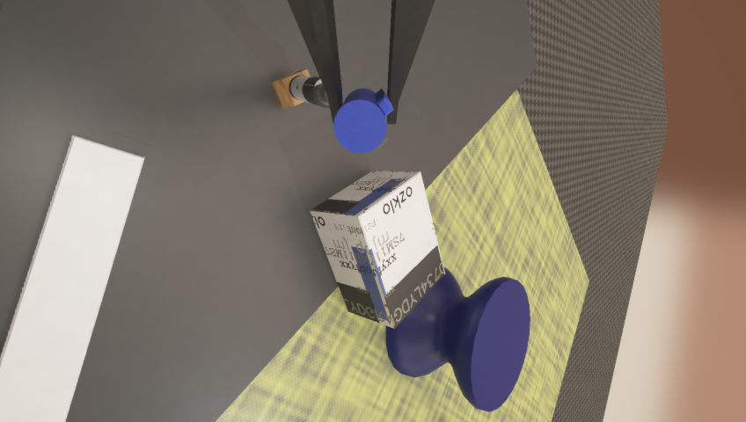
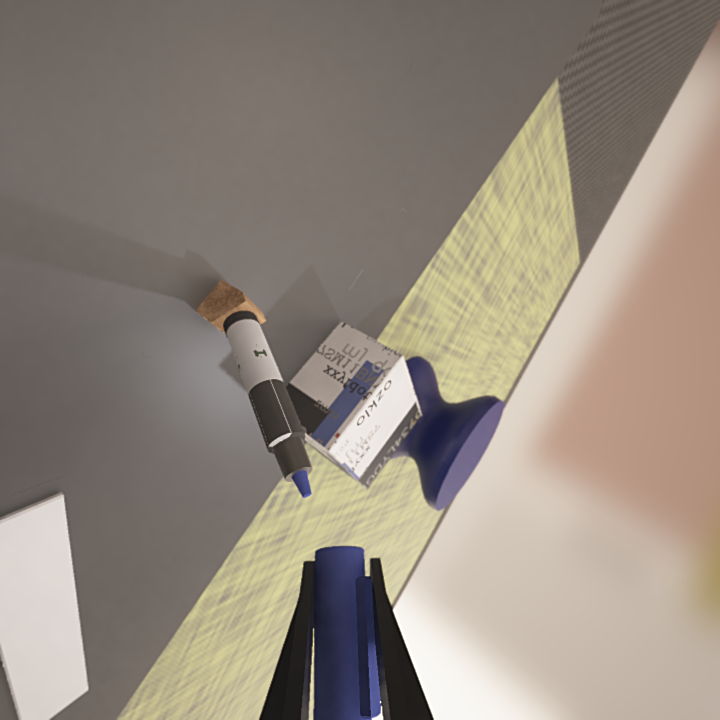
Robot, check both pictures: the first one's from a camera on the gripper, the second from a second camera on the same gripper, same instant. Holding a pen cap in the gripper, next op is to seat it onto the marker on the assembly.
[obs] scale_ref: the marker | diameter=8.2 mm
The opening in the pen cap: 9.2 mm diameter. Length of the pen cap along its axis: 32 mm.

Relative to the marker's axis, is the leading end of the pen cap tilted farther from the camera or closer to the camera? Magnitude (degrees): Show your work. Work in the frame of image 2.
If it were straight, the pen cap would be seen about 80° from end-on
It's seen about 82° from end-on
Its rear end leans 82 - 80 = 2° farther from the camera, so its leading end points closer to the camera
=> Closer, 2 degrees
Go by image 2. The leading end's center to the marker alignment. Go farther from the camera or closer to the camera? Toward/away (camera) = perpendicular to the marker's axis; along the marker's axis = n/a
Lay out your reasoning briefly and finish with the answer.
Image 2: leading end at (339, 549), marker at (307, 495)
Image 1: leading end at (363, 108), marker at (340, 95)
Let g be the gap along the axis, d the offset away from image 2's camera, and s the offset to the right in image 2
s ≈ 2.4 mm
In image 2 it looks 14.5 mm out along the axis: 0.96 g + 0.3 d = 14.5
In image 1 it looks 2.6 mm across the axis (down is positive): 0.97 d - 0.24 s = 2.6
Solving: g = 14.1 mm, d = 3.3 mm
=> Closer
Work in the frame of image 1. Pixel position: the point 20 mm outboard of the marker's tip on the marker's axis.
(361, 99)
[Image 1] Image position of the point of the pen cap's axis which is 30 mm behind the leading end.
(360, 125)
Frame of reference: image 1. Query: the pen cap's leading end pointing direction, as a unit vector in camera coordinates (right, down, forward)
[0.00, -0.38, 0.93]
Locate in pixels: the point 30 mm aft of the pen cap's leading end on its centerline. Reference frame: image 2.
(342, 710)
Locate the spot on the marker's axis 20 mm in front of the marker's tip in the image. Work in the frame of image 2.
(338, 577)
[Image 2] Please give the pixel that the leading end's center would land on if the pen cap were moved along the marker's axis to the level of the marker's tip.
(317, 495)
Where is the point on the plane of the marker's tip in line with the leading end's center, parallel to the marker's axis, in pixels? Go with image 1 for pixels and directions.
(347, 105)
